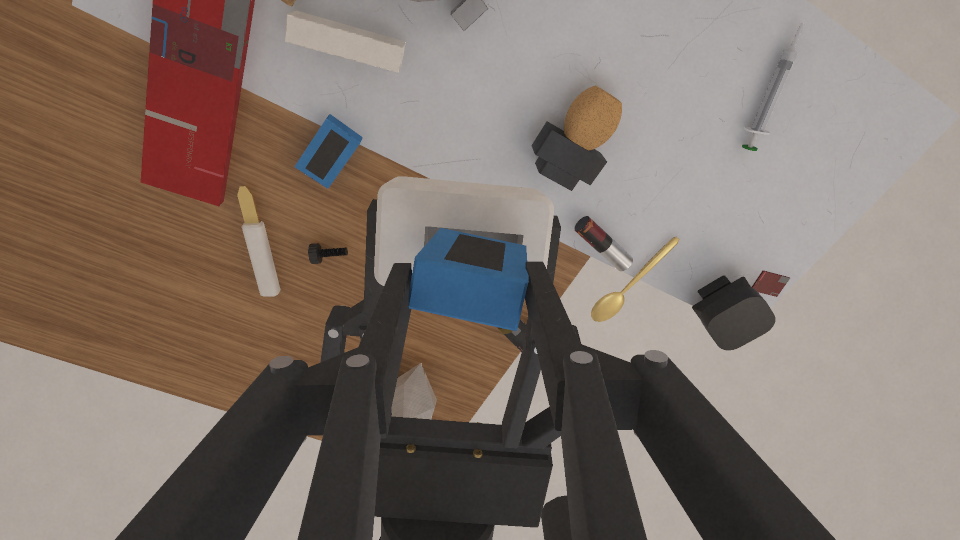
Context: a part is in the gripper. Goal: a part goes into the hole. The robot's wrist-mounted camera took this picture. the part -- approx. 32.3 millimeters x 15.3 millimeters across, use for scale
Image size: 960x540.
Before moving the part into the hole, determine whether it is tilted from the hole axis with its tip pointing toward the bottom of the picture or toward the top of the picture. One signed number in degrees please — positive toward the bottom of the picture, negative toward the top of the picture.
1

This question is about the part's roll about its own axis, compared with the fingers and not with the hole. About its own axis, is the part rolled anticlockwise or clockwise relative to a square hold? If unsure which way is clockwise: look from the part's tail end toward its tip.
clockwise

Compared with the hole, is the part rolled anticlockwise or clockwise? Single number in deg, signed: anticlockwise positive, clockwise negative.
-6

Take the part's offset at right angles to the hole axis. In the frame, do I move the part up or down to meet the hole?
down

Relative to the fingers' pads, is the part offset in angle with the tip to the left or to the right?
right

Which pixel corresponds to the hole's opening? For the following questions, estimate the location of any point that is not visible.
(472, 256)

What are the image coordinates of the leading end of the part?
(479, 255)

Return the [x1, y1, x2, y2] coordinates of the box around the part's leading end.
[436, 230, 523, 281]

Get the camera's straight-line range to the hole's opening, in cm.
20.2 cm

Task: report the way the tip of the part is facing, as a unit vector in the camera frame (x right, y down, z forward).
[0.08, -0.25, 0.97]

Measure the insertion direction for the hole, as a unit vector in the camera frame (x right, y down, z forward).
[-0.01, -0.26, 0.97]

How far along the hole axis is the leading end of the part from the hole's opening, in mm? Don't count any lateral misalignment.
Can't tell exactly when looking along the axis: probably 0 to 9 mm. A look from the side would settle it.

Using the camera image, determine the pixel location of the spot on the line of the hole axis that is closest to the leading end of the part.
(472, 257)

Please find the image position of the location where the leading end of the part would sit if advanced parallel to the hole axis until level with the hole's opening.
(479, 254)
